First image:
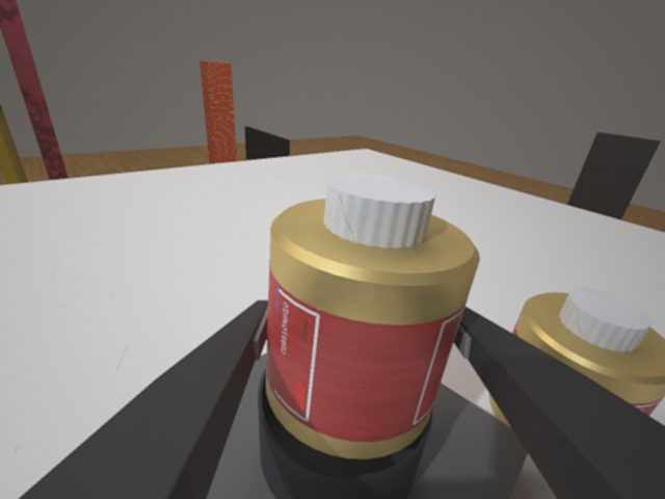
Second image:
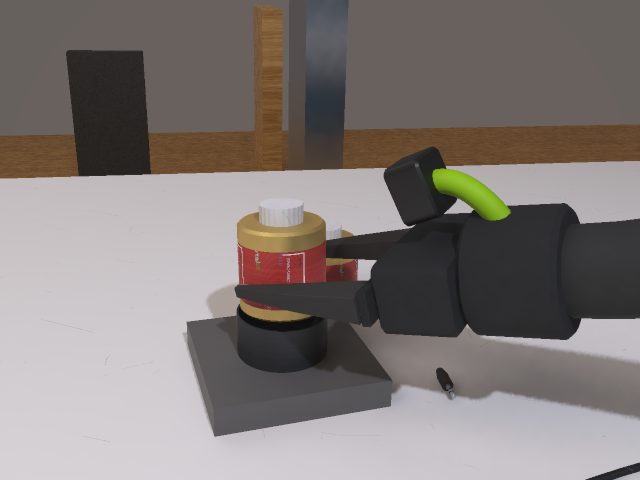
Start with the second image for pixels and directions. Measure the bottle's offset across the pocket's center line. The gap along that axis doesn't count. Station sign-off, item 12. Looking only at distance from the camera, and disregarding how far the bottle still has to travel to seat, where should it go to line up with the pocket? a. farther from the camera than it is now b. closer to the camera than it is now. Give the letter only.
b
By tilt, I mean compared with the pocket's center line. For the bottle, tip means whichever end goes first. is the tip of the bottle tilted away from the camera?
no
